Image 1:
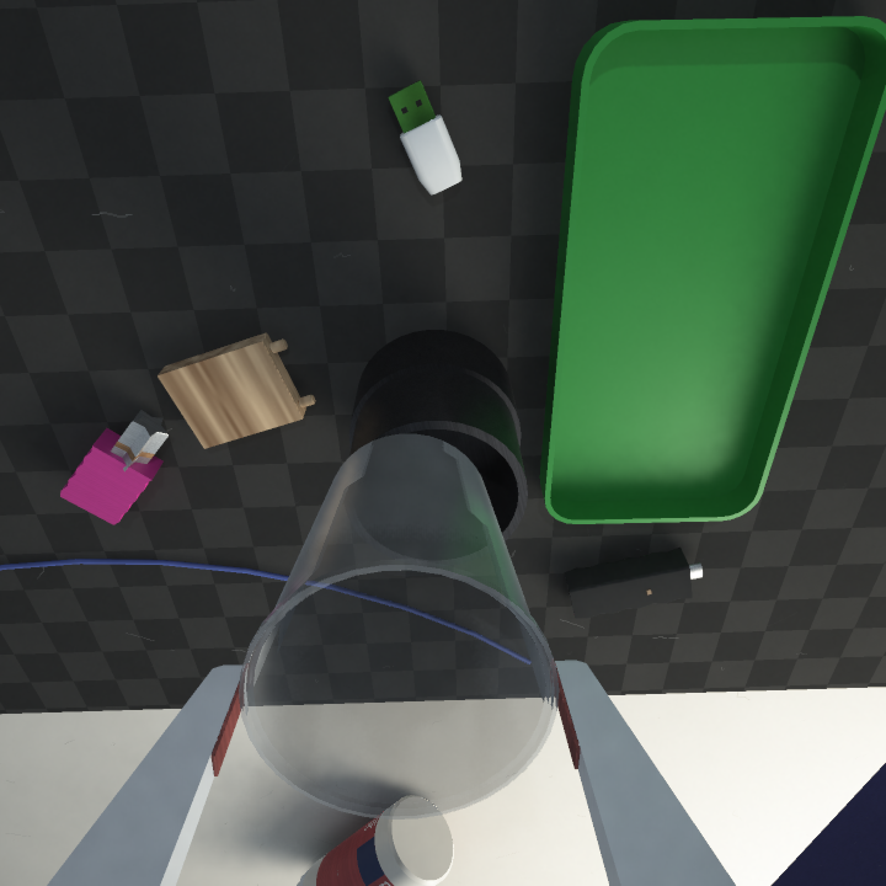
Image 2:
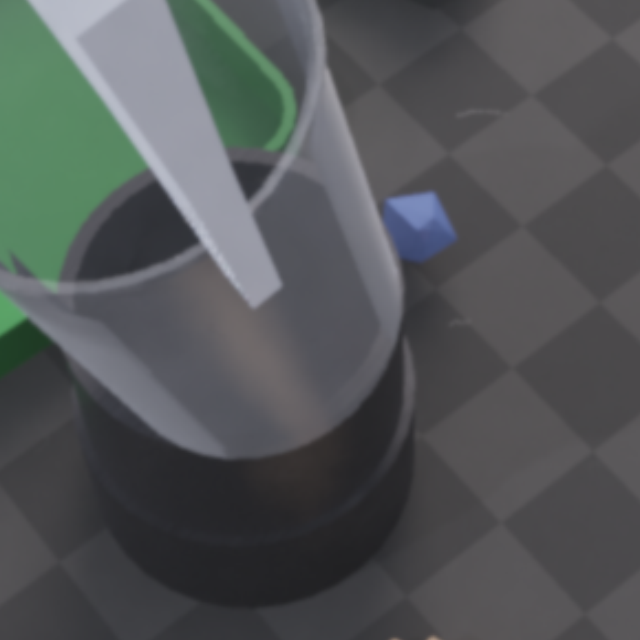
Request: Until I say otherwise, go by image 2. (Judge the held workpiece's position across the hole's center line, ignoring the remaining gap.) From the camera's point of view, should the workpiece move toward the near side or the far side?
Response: Toward the far side.

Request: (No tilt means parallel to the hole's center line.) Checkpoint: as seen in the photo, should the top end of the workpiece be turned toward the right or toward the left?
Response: right

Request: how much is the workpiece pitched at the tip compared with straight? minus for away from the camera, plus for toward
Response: -5°

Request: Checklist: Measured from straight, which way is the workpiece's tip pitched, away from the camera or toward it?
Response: The tip is pitched 5° away from the camera.

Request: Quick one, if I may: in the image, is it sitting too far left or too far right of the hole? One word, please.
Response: right

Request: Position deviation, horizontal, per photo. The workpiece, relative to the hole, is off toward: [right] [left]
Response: Right
